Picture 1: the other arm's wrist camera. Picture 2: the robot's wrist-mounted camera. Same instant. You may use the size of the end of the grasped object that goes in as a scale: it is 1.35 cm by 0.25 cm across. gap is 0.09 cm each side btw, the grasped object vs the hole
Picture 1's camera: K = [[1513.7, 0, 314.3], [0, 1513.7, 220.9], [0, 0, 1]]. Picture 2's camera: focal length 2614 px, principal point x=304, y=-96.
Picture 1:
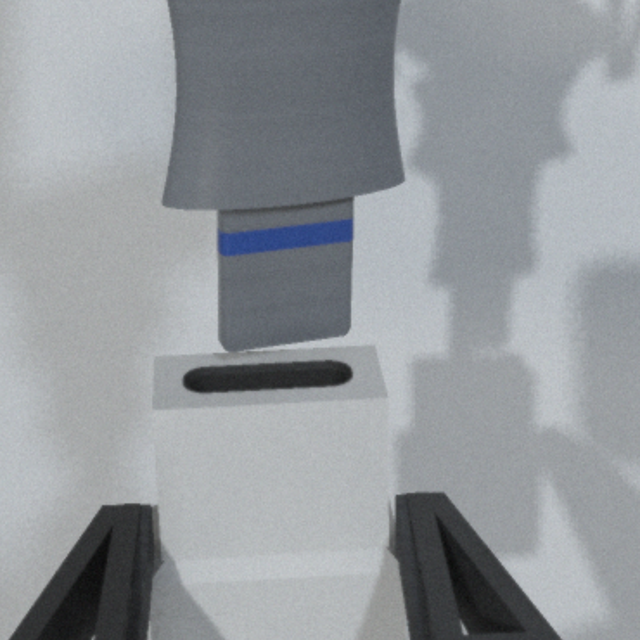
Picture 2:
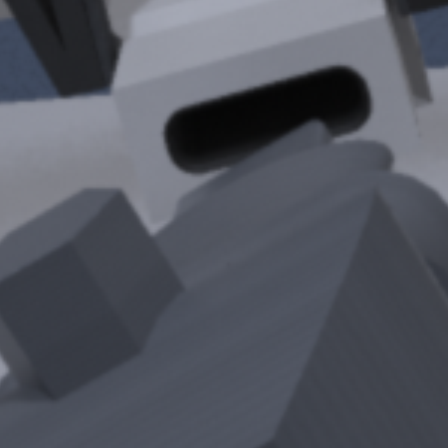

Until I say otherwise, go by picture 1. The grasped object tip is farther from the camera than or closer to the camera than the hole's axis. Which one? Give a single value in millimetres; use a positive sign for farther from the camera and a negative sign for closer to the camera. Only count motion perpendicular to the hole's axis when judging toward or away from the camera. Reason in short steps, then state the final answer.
Picture 1: leading end at x=285, y=339, hole at x=267, y=376
Picture 2: leading end at x=254, y=171, hole at x=267, y=120
Let g be the gap along the axis, d the offset away from picture 1's camera, and s the offset to the right in picture 1
s ≈ 1.8 mm
In picture 1 it looks 3.6 mm out along the axis: 0.89 g + 0.46 d = 3.6
In picture 2 it looks 4.0 mm out along the axis: 0.26 g + 0.93 d + 0.24 s = 4.0
Solving: g = 2.4 mm, d = 3.2 mm
Answer: 3.2
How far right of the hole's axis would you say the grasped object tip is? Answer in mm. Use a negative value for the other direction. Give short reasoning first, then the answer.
Leading end at x=285, y=339, hole at x=267, y=376
Gap along the axis ≈ 2.5 mm
Pushed straight in, it lands at x=285, y=361
Its miss has a component of 18.4 px right
Scale that way ≈ 10.13 px/mm
Offset = 18.4 / 10.13 = 1.8 mm
Answer: 1.8
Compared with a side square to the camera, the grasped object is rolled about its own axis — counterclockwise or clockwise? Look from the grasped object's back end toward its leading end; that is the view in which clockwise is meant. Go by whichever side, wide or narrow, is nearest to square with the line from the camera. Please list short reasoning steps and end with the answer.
Across its leading end, its midline runs from x=223, y=347 to x=345, y=330
Square to the camera, that would run from x=220, y=338 to x=349, y=339
So it's rolled about 19° counterclockwise
Answer: Counterclockwise
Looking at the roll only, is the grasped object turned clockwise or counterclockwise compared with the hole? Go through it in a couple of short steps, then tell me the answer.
Across its leading end, its midline runs from x=223, y=347 to x=345, y=330
Matched to the hole, that would run from x=220, y=340 to x=349, y=337
So it's rolled about 16° counterclockwise
Answer: Counterclockwise
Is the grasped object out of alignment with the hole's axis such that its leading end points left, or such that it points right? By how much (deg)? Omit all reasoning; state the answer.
Left, 2°
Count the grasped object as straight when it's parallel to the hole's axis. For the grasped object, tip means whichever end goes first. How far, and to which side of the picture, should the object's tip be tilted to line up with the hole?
2° to the right
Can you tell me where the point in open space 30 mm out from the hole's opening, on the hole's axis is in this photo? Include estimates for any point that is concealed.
x=257, y=80
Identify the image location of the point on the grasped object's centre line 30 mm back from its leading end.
x=287, y=44
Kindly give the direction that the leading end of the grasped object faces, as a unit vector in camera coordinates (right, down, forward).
[-0.01, 0.93, 0.36]
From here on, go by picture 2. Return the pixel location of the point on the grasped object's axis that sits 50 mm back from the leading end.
x=219, y=417
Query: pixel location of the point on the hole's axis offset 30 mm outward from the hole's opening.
x=266, y=236
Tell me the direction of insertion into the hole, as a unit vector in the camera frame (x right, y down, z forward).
[-0.01, -0.18, 0.98]
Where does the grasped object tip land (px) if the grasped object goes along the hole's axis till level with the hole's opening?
x=254, y=162
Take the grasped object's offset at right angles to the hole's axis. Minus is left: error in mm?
-1.0 mm
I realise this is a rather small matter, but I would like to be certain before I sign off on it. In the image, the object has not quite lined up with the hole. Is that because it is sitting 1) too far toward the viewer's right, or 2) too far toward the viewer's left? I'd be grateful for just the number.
2
